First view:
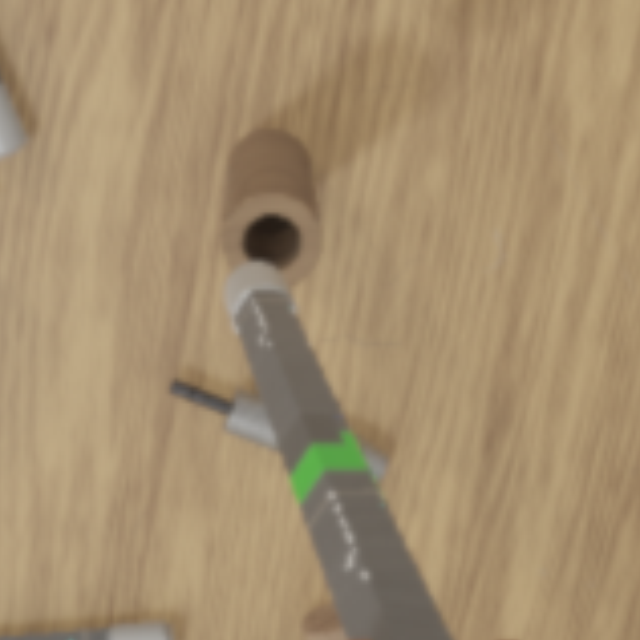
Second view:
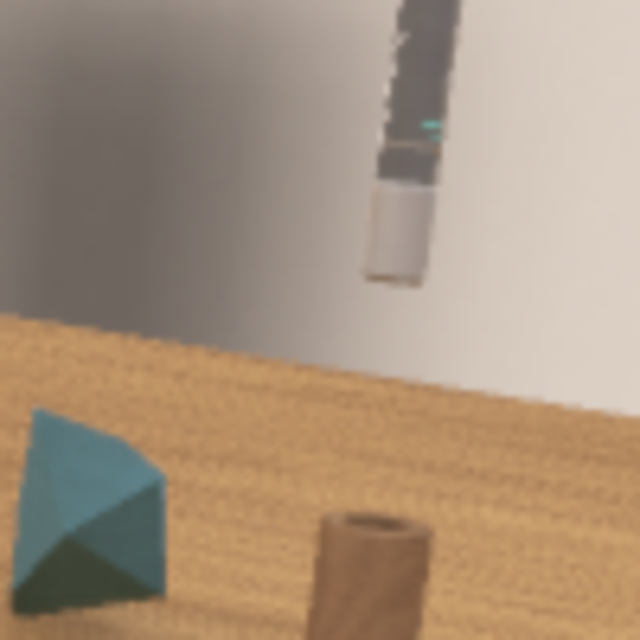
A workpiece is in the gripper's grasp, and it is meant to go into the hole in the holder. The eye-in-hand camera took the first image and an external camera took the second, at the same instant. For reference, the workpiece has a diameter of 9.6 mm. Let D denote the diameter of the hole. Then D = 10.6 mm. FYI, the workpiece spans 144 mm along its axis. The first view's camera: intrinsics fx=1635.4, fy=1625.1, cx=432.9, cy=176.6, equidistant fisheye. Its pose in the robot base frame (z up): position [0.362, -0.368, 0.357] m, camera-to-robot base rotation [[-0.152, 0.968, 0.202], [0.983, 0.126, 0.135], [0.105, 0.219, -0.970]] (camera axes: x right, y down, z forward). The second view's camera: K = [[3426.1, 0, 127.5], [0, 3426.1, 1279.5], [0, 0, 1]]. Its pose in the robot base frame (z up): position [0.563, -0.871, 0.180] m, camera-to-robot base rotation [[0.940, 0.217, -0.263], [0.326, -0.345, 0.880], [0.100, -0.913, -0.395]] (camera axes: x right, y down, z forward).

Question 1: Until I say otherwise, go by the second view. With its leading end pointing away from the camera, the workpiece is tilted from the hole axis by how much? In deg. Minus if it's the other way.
-6.5
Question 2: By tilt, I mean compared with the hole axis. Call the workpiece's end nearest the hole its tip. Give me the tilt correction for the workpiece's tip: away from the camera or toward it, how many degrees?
Away from the camera, 6.5°
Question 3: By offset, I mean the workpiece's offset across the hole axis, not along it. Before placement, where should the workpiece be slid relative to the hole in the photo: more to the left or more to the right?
It should be slid more to the right.
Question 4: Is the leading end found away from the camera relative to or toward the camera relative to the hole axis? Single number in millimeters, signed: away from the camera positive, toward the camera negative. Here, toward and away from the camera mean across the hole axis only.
-2.8
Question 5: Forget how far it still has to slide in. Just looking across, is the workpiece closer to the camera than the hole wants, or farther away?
closer
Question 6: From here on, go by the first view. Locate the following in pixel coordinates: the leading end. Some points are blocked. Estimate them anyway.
[254, 290]
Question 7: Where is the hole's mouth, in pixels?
[272, 242]
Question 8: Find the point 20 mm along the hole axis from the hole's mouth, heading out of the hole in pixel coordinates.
[273, 274]
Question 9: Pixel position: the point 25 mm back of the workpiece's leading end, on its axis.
[275, 340]
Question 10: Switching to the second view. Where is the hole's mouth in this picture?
[377, 522]
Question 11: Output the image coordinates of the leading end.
[392, 283]
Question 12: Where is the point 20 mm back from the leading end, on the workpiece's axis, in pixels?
[411, 143]
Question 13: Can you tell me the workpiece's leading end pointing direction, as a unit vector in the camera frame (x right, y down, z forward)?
[-0.12, 0.95, 0.29]
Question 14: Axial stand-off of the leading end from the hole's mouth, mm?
35.7 mm
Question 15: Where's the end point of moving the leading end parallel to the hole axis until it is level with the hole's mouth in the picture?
[361, 524]
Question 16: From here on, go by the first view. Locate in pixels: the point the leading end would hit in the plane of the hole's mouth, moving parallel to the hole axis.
[254, 231]
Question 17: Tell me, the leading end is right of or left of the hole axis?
left
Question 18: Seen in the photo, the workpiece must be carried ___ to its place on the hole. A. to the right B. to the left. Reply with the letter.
A
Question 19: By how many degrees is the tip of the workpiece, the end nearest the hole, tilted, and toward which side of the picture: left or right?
6.5° to the left
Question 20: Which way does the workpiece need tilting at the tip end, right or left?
Right
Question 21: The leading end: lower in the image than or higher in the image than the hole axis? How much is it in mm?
2.0 mm higher
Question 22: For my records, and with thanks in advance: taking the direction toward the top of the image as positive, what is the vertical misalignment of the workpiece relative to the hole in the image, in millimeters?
+2.0 mm
